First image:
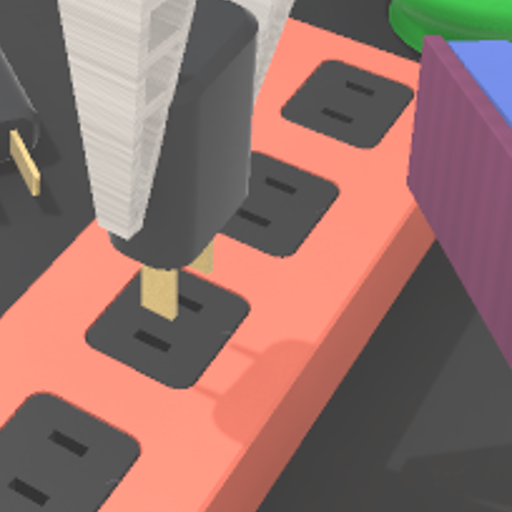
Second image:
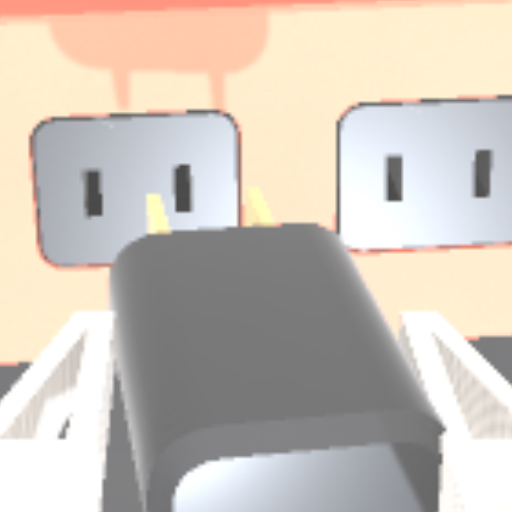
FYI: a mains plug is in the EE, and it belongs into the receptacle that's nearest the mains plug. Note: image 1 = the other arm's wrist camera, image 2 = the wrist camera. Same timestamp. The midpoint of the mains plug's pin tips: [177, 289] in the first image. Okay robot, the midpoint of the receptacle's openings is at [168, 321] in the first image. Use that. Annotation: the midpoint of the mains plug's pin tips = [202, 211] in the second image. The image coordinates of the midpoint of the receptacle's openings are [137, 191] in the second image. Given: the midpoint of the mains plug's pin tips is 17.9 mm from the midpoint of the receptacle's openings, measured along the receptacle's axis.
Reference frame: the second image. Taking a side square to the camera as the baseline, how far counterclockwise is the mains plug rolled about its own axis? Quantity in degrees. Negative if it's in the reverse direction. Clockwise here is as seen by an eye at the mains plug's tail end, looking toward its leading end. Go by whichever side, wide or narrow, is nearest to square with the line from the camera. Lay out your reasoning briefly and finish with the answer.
Across its leading end, its midline runs from [146, 215] to [256, 208]
Square to the camera, that would run from [149, 230] to [254, 193]
So it's rolled about 18° clockwise
Answer: -18
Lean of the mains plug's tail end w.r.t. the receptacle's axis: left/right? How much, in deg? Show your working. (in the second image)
Leading end at [202, 211]
50 mm back along its center line: [286, 448]
If it were straight, that would be at [230, 444]
The difference has a component of 56.1 px right
At about 10.72 px/mm, that's 56.1 / 10.72 = 5.2 mm
Its tail end leans asin(5.2 / 50) = 6° that way, so its leading end points left
Answer: 6° right
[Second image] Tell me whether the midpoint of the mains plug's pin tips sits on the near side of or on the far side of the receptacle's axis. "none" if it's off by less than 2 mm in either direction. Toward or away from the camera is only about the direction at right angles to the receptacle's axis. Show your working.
The second image: leading end at [202, 211], receptacle at [137, 191]
The first image: leading end at [177, 289], receptacle at [168, 321]
Let g be the gap along the axis, d the offset away from the second image's camera, and s the offset to the right in the second image
s ≈ 8.4 mm
In the second image it looks 2.8 mm out along the axis: 0.42 g + 0.91 d - 0.05 s = 2.8
In the first image it looks 5.8 mm out along the axis: 0.7 g + 0.28 d - 0.65 s = 5.8
Solving: g = 18.0 mm, d = -4.8 mm
Answer: near side
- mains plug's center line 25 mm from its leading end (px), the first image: [179, 191]
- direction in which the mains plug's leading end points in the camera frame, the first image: [0.08, 0.77, 0.63]
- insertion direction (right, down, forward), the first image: [0.00, 0.82, 0.57]
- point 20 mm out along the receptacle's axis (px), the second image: [139, 256]
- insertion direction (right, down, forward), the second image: [-0.06, -0.35, 0.93]
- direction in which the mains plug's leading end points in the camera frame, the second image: [-0.17, -0.36, 0.92]
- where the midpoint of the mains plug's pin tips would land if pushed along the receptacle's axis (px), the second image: [195, 156]
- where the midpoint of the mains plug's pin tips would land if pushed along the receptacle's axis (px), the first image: [169, 358]
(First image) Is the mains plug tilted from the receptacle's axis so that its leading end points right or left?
right
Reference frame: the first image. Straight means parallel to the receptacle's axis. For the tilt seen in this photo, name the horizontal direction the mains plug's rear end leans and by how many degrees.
Left, 4°
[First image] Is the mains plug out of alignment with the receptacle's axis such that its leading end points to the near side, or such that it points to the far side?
far side
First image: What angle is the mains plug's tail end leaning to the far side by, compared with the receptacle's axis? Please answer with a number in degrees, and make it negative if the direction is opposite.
-5
